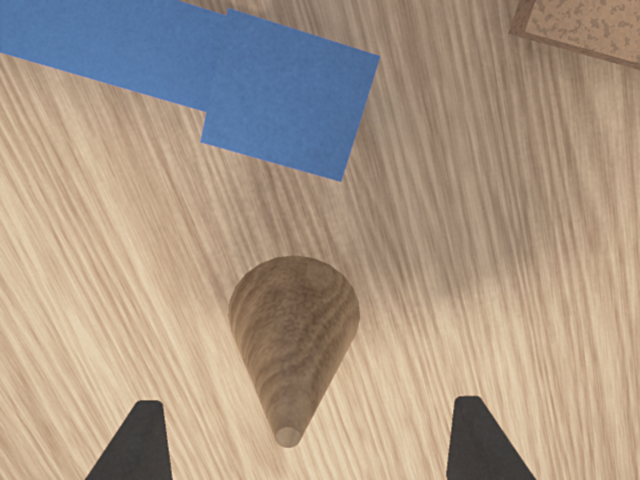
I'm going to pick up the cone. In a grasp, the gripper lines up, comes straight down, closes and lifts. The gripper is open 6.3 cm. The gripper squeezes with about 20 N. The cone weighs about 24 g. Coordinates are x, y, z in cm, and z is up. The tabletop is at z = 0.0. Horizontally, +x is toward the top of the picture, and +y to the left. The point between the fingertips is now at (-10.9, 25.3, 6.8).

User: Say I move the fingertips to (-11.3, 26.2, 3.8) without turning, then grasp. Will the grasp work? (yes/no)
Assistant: yes

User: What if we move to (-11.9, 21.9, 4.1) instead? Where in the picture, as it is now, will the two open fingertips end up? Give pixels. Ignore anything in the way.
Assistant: (318, 397) and (538, 394)

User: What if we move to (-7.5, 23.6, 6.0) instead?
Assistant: (239, 287) and (527, 285)
